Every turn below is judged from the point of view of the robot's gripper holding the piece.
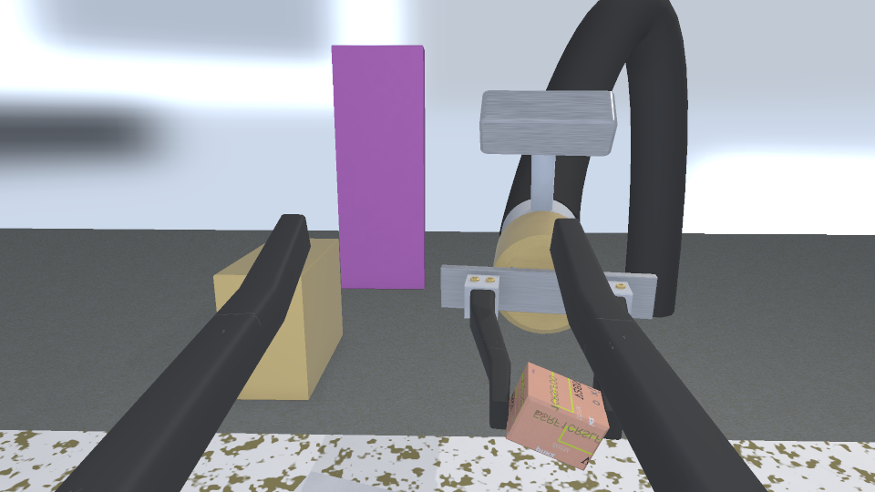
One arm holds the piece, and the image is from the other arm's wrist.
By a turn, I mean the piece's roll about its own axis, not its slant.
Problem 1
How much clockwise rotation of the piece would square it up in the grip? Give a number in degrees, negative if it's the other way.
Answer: +21
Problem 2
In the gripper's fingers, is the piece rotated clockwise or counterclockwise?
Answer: counterclockwise
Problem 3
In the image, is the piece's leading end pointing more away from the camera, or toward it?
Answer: toward
